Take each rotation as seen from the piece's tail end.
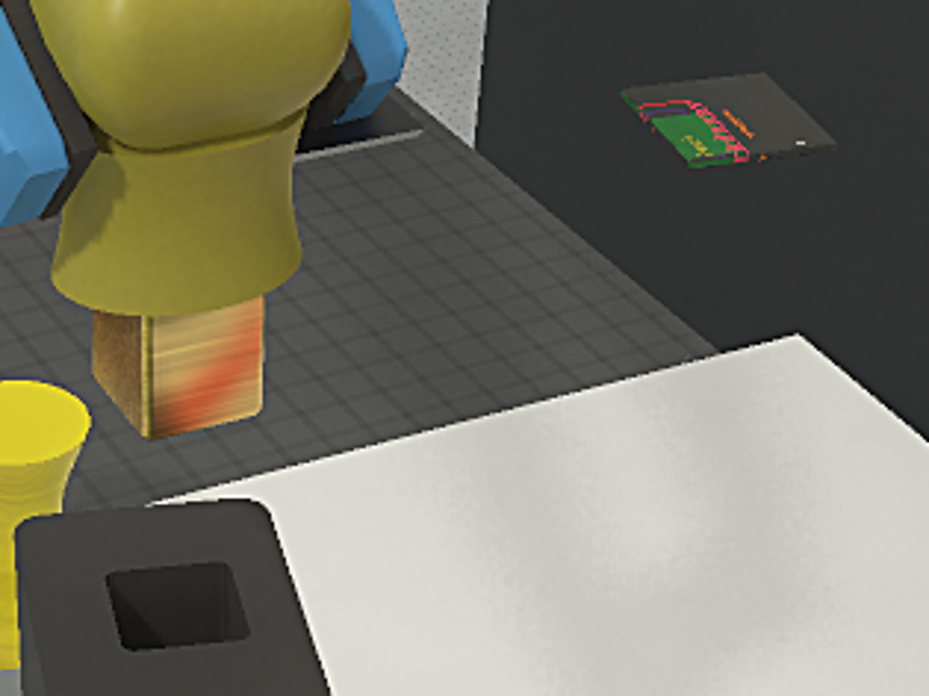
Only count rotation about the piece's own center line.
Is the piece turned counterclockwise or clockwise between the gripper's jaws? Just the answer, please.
clockwise
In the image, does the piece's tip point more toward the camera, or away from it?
away
